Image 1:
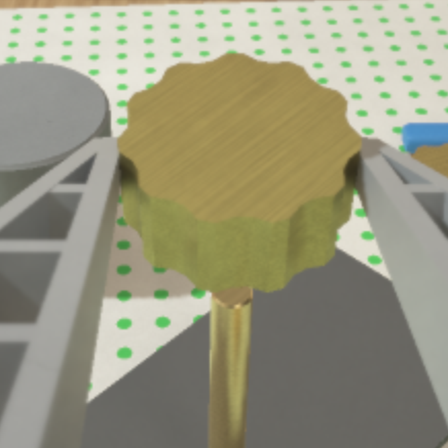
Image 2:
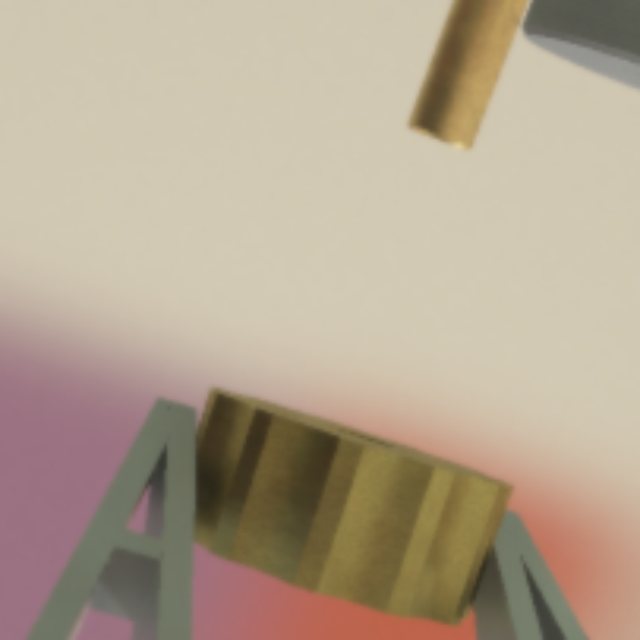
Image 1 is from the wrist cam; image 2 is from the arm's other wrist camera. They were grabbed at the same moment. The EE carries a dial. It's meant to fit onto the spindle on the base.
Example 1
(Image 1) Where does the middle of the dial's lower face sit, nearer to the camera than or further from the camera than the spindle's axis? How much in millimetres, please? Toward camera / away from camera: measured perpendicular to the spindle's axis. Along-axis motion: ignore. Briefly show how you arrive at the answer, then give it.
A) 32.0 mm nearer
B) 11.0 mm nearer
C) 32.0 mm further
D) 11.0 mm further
Image 1: leading end at (236, 202), spindle at (232, 291)
Image 2: leading end at (361, 436), spindle at (438, 140)
Let g be the gap along the axis, d the offset away from image 1's camera, and s the offset to the right in image 1
s ≈ 0.1 mm
In image 1 it looks 12.5 mm out along the axis: 0.7 g + 0.71 d = 12.5
In image 2 it looks 28.9 mm out along the axis: 1.0 g + 0.01 d = 28.9
Solving: g = 29.0 mm, d = -11.0 mm
Final answer: B

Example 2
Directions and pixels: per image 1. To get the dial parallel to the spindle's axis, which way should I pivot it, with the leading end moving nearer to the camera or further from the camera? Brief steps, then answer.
If it were straight, the dial would be seen about 49° from end-on
It's seen about 41° from end-on
Its back end leans 49 - 41 = 8° nearer to the camera, so its leading end points further from the camera
Final answer: Nearer
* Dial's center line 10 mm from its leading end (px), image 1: (238, 153)
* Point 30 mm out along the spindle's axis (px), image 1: (237, 149)
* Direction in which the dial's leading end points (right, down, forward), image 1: [0.01, 0.72, 0.69]
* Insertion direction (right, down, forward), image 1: [0.00, 0.81, 0.58]
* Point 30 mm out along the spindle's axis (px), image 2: (334, 418)
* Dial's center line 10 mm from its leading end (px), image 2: (329, 531)
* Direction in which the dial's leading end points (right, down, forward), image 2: [0.31, -0.94, -0.16]
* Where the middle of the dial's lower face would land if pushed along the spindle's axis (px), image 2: (469, 151)
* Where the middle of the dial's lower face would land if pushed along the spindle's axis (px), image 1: (231, 341)
